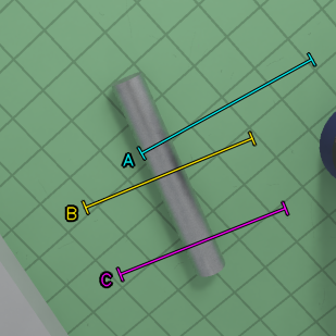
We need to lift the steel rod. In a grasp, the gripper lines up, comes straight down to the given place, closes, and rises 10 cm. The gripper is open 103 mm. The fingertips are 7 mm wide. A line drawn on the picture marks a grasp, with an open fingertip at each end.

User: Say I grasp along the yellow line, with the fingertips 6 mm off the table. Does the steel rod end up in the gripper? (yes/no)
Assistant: yes
